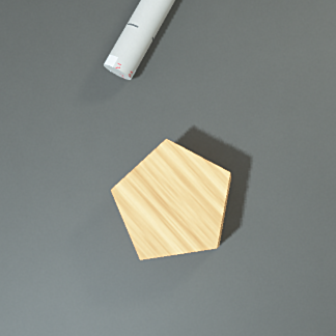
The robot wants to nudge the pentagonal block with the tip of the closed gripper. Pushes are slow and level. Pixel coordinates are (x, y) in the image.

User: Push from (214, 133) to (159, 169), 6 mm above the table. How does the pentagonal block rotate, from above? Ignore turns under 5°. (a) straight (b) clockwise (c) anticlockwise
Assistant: c
